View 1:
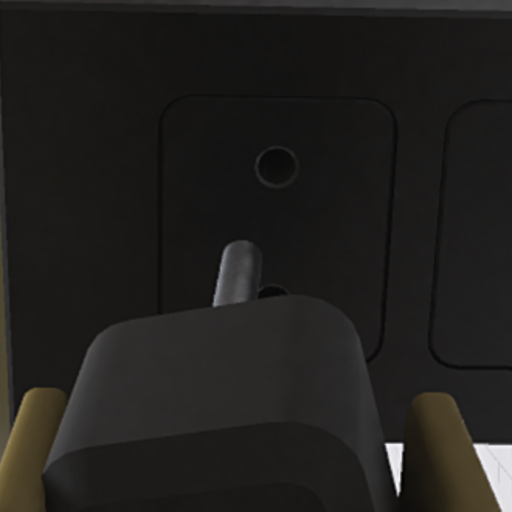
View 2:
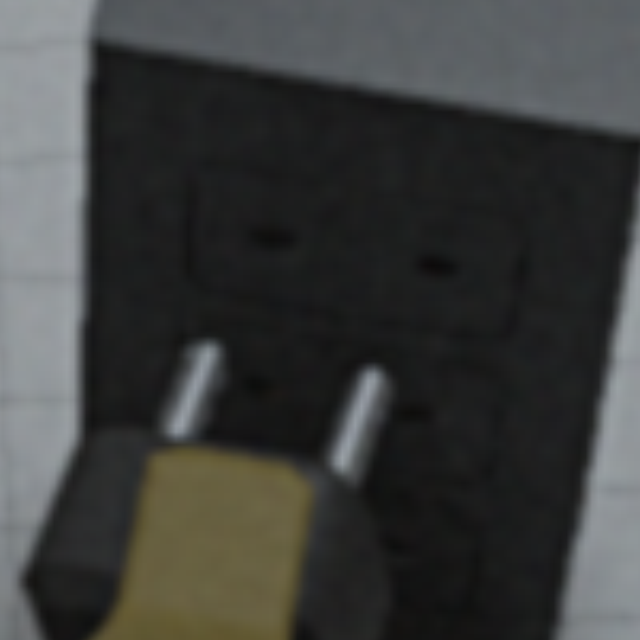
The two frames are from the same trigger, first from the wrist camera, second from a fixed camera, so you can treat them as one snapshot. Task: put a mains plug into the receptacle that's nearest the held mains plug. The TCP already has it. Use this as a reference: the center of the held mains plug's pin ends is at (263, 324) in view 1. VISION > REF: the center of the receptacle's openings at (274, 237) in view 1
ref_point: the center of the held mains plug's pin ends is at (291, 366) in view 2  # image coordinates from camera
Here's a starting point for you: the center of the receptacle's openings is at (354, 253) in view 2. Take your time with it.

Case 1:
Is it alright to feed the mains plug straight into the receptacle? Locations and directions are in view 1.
No. Tilt the mains plug's rear end 7.2° to the right and 7.7° toward the viewer, pivoting on its leading end. Turn it 15.3° clockwise, as seen from its rear end. Shift the mains plug 2.6 mm to the right and 4.1 mm toward the viewer. Then push it straight in.
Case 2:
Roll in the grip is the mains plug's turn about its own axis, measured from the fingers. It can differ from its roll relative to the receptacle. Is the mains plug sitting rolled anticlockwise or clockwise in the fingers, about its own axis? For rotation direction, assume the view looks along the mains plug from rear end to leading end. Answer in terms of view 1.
Anticlockwise
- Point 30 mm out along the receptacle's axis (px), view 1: (291, 351)
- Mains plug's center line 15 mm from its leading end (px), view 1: (253, 412)
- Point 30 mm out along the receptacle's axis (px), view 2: (308, 502)
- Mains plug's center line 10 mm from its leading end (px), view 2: (262, 441)
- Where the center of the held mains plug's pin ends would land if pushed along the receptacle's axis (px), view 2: (315, 237)
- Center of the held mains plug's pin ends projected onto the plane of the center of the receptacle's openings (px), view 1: (257, 268)
